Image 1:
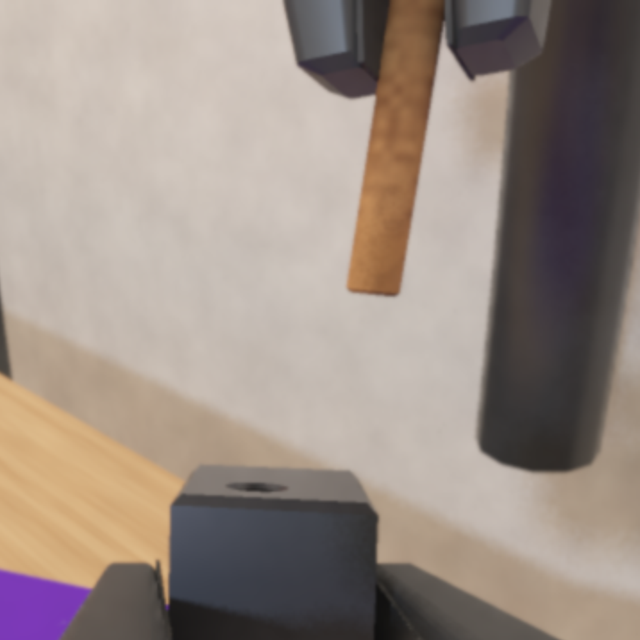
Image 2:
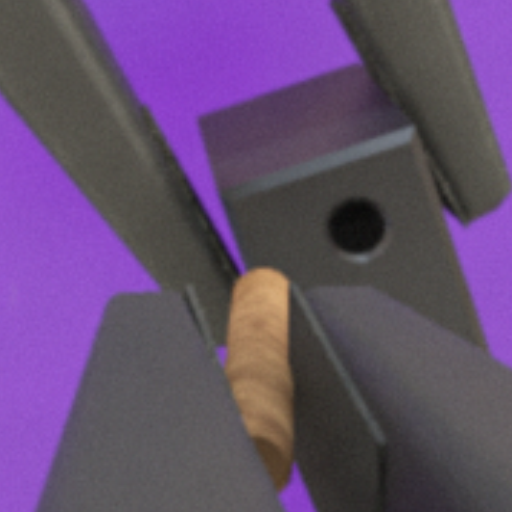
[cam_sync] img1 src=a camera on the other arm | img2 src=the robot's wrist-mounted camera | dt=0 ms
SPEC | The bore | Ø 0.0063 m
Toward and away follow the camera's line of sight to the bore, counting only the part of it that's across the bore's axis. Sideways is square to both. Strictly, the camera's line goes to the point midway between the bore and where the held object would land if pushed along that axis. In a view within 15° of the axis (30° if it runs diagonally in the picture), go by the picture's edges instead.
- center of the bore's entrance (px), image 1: (256, 487)
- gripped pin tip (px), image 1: (372, 294)
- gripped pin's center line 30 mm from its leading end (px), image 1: (417, 11)
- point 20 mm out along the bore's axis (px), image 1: (262, 320)
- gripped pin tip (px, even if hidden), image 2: (263, 296)
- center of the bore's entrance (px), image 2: (358, 229)
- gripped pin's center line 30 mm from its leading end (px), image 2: (256, 410)
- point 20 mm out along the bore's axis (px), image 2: (391, 287)
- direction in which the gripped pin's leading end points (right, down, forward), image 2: [0.21, -0.15, 0.97]
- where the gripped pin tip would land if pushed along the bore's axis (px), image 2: (241, 228)
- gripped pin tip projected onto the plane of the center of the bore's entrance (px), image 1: (363, 497)
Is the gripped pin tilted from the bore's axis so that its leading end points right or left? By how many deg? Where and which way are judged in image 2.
right, 5.8°
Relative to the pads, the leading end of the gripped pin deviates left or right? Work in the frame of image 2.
right
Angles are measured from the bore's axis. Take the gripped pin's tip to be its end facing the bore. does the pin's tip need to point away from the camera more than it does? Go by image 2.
no
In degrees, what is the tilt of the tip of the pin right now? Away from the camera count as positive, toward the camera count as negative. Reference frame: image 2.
+4.3°
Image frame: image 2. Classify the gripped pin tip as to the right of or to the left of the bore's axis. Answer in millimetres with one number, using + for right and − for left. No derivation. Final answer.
-11.7
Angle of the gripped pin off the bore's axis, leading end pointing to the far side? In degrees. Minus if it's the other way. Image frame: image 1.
3.7
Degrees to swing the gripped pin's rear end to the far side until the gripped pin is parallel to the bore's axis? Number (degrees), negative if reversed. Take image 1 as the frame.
3.7
